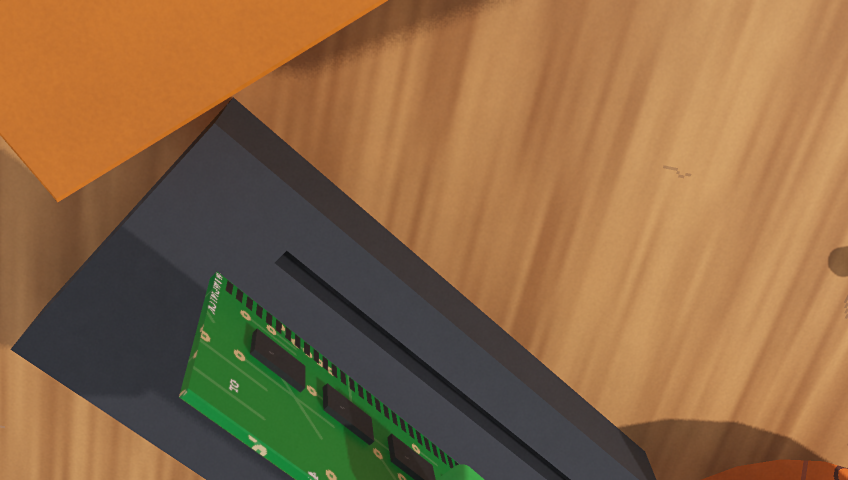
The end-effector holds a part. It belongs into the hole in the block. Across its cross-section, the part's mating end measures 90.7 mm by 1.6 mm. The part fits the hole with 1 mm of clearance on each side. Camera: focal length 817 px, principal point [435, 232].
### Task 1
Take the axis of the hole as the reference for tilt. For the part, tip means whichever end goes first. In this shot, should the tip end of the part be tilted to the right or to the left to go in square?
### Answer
It should be tilted to the right.

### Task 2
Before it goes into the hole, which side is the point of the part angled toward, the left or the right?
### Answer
It's angled toward the left.

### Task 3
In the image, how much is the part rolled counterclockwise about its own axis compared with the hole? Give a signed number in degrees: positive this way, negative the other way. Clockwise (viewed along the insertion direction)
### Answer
-2

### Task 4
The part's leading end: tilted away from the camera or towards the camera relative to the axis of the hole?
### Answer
away

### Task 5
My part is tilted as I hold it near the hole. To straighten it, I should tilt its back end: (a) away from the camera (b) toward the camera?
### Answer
a

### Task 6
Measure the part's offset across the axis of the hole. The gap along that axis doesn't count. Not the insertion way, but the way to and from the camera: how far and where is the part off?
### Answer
8.6 mm too close to the camera
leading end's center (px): [416, 435]
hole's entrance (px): [456, 397]
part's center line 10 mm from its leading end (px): [424, 471]
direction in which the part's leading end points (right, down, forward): [-0.14, -0.37, 0.92]
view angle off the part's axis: 36°
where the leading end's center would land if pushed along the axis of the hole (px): [415, 364]
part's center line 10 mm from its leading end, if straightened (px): [417, 474]
